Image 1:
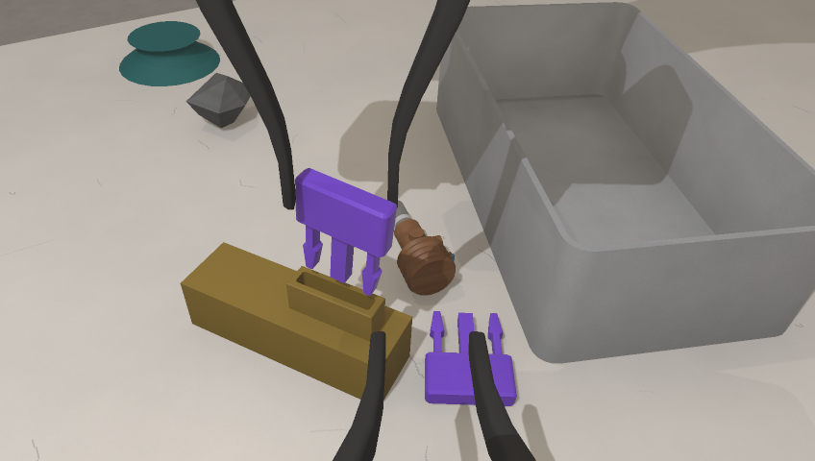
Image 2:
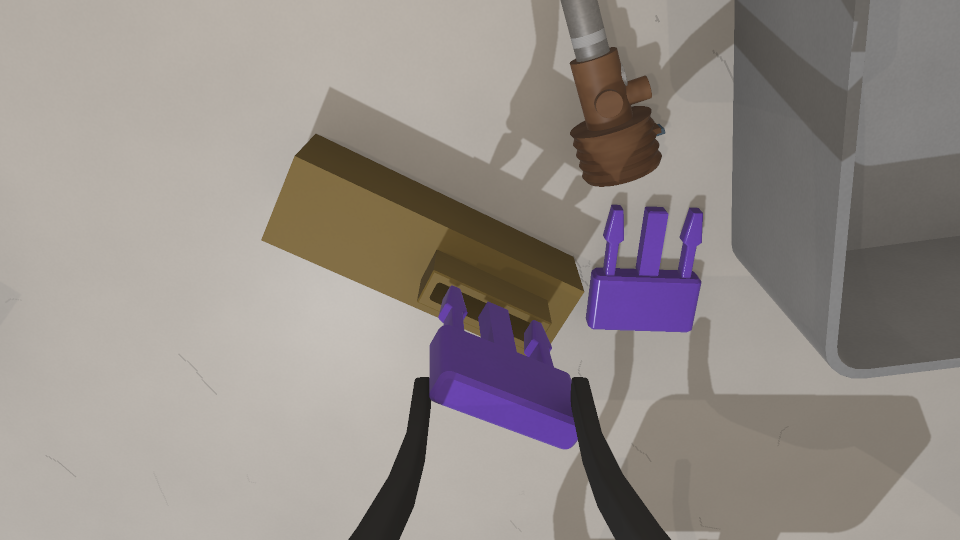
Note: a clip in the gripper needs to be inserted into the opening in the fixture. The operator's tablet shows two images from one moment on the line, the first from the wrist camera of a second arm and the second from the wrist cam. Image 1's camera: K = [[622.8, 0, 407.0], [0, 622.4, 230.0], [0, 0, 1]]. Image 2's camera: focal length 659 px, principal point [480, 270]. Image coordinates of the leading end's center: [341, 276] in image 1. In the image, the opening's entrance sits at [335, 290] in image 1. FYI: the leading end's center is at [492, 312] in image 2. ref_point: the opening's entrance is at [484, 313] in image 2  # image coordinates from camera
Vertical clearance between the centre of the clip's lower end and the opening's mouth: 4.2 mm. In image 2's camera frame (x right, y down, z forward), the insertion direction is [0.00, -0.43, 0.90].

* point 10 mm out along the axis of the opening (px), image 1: [334, 270]
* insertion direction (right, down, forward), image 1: [-0.04, 0.74, 0.67]
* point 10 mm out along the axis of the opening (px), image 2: [485, 333]
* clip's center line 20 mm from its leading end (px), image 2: [500, 359]
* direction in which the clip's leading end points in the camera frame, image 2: [-0.07, -0.46, 0.89]
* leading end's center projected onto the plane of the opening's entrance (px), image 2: [492, 304]
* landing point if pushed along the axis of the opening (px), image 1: [341, 284]

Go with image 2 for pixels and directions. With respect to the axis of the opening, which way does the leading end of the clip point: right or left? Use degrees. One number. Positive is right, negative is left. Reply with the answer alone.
-4

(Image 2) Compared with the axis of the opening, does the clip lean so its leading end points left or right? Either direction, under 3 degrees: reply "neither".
left

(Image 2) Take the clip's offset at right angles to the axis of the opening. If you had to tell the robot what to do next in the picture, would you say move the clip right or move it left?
I'd say move it left.

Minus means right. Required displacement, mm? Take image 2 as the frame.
2.0 mm

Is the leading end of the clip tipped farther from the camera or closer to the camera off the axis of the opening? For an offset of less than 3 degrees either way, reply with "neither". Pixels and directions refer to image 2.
neither

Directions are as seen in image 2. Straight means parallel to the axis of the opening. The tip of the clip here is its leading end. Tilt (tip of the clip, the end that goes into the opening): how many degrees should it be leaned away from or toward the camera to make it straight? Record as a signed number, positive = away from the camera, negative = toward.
2°

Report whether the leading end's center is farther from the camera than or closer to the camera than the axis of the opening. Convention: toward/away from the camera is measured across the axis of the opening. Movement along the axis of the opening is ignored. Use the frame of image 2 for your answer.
closer

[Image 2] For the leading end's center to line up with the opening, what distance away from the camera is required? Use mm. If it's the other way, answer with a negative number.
2.5

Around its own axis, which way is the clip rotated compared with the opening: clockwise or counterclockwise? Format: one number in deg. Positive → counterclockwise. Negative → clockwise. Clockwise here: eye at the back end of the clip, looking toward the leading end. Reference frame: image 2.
-1

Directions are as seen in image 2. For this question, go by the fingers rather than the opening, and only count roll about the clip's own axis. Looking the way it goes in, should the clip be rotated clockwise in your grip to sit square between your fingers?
No

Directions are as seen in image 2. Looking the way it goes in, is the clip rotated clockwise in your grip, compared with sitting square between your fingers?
Yes
